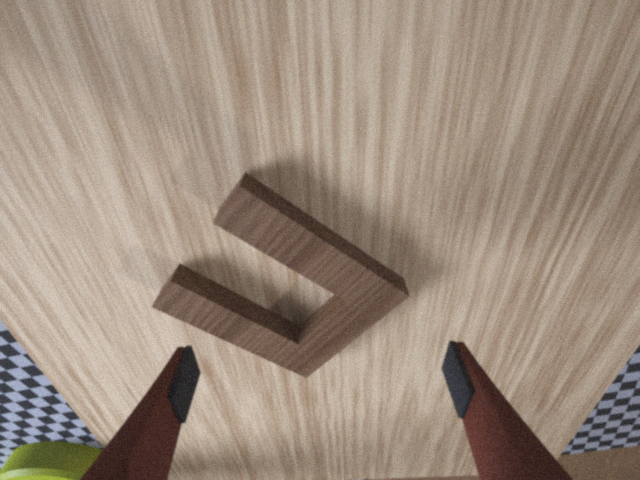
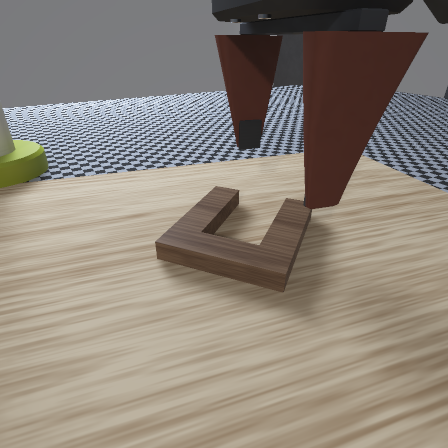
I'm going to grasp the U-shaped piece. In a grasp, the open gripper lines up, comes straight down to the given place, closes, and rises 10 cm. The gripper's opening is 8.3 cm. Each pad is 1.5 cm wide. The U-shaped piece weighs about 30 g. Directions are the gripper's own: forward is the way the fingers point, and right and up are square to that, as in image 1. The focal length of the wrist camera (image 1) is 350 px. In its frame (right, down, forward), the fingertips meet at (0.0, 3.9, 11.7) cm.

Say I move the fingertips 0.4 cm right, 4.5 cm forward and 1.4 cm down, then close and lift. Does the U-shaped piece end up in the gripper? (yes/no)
no

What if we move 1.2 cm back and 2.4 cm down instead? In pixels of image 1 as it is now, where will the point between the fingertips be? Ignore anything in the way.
(322, 429)

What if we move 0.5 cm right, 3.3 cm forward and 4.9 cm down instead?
(331, 363)
